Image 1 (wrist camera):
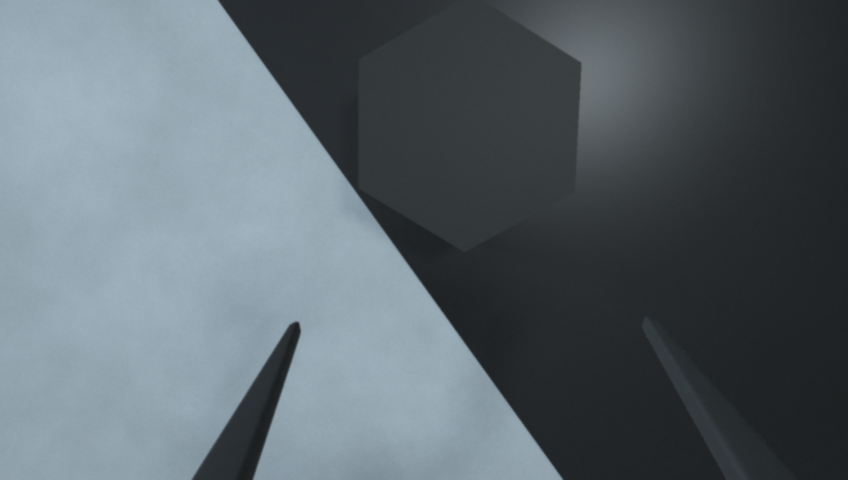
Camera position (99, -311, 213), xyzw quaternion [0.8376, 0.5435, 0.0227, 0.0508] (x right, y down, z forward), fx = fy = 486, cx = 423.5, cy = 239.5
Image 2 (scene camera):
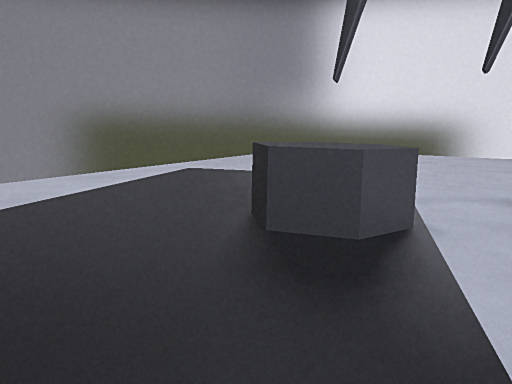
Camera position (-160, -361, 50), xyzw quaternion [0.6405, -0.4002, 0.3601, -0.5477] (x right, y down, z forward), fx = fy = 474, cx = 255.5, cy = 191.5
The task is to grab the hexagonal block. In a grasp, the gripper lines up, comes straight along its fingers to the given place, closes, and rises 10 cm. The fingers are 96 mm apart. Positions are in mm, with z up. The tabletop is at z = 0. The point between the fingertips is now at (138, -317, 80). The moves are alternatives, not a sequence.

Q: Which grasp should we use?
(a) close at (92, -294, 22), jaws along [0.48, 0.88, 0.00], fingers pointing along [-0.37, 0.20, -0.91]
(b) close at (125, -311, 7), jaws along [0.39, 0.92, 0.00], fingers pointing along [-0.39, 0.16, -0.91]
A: (a)

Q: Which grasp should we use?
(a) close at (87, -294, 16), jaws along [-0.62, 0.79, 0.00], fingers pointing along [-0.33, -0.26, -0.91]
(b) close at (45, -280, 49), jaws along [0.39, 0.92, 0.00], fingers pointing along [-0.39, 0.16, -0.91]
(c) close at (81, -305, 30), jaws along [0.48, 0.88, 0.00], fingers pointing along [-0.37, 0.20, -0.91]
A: (a)

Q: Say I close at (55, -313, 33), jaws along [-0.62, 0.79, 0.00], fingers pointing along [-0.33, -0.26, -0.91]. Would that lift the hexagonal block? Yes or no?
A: No

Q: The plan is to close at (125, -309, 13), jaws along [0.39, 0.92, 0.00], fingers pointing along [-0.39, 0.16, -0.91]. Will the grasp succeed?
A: No.

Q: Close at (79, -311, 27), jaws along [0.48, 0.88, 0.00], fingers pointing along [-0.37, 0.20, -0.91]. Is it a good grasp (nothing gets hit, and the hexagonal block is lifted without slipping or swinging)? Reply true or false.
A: false

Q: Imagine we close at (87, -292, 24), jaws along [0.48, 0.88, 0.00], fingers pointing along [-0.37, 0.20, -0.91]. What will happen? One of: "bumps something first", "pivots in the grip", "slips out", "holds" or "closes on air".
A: holds

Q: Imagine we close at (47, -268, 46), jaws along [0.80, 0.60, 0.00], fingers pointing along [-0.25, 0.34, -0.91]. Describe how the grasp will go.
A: The fingers miss it, and close on air.

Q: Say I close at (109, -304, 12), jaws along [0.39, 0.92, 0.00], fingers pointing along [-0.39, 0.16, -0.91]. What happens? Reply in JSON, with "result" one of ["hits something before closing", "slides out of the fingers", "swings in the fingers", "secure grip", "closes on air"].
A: {"result": "slides out of the fingers"}

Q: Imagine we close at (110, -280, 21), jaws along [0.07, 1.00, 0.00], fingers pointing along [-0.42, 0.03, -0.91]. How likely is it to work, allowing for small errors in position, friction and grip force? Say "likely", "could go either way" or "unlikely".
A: could go either way

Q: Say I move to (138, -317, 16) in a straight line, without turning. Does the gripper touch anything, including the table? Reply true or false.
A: false
